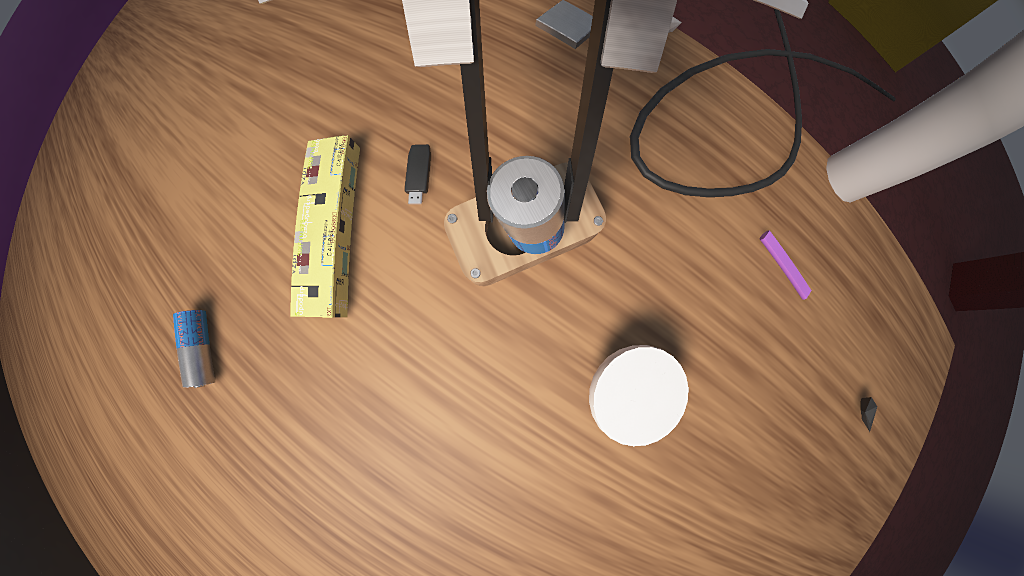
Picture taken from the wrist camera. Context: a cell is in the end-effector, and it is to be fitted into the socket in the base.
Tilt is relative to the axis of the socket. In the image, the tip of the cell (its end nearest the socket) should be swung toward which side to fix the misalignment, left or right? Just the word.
left

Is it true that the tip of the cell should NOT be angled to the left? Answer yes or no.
no

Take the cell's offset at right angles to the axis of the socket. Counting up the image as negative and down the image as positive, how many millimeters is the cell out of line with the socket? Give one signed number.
+1.9 mm

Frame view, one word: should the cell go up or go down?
up

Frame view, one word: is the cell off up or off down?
down

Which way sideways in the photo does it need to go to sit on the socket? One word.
left

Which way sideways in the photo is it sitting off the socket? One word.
right

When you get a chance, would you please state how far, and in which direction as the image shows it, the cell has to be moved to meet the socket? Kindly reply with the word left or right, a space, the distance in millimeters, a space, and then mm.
left 10.6 mm
